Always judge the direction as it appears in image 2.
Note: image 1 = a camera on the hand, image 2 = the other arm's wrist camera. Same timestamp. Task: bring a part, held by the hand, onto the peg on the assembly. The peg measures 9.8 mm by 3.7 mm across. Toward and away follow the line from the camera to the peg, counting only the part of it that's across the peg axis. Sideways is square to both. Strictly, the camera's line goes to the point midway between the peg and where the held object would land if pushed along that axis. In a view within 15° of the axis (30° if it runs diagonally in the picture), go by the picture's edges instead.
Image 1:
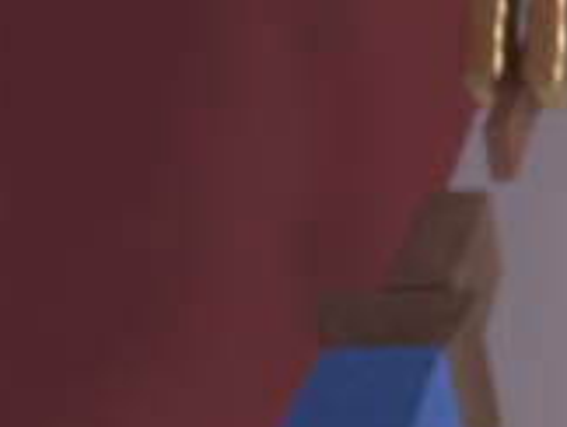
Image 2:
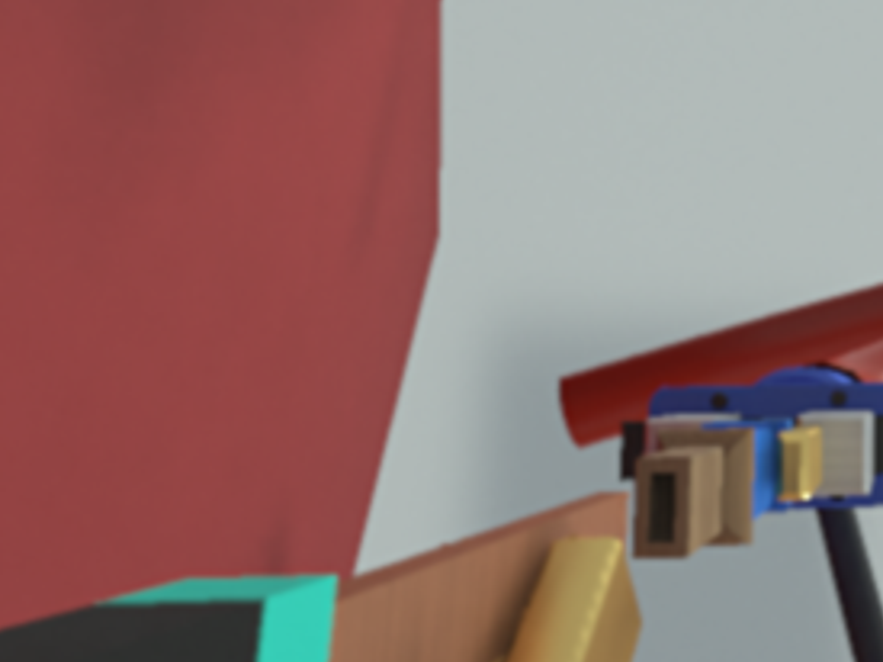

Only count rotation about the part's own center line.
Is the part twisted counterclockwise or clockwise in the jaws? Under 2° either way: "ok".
ok
